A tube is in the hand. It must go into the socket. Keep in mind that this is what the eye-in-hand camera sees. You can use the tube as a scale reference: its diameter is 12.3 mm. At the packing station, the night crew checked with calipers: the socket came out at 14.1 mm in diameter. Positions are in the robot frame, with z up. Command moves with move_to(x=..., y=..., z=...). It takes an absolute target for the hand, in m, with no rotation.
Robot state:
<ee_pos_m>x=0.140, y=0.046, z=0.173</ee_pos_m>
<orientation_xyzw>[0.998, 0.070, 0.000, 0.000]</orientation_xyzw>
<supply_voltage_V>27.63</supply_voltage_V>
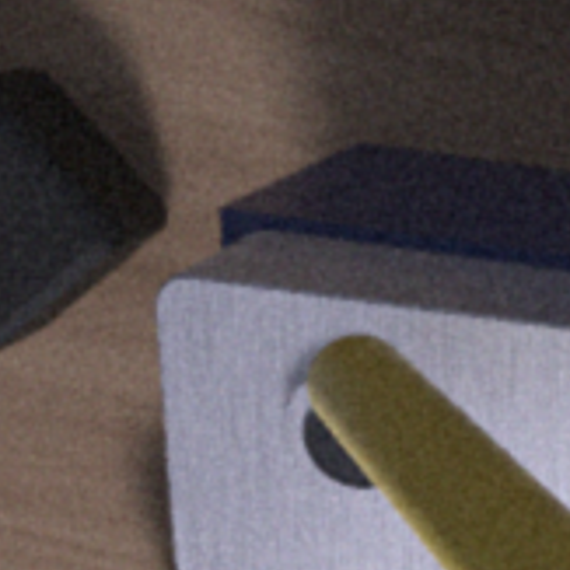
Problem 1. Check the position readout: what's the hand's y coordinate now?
0.046 m

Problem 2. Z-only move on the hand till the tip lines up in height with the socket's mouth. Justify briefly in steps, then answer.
Now at x=0.140, y=0.046, z=0.173
Move by x=0.000, y=0.000, z=-0.010
x: 0.140 + 0.000 = 0.140
y: 0.046 + 0.000 = 0.046
z: 0.173 - 0.010 = 0.163
Answer: move_to(x=0.140, y=0.046, z=0.163)
